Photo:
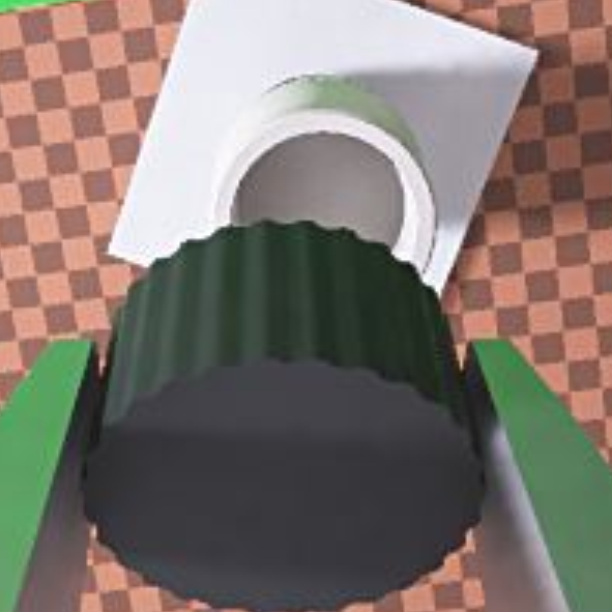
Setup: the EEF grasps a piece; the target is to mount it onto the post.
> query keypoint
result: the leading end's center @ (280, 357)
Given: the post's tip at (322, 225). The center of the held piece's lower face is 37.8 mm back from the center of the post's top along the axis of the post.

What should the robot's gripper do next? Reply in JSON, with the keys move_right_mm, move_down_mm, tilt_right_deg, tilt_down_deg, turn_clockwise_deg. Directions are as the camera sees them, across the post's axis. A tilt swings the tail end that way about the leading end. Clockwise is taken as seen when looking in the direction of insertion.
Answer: {"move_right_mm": 6.0, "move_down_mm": -10.0, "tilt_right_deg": -2, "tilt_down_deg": -25, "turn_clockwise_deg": 0}
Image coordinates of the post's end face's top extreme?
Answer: (324, 114)
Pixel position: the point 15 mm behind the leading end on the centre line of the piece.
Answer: (282, 451)
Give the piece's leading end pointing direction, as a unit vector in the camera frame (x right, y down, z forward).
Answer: [0.00, -0.58, 0.81]
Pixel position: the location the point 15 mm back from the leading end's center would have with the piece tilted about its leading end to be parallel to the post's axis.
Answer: (276, 401)
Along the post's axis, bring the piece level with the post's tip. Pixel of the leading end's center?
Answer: (286, 283)
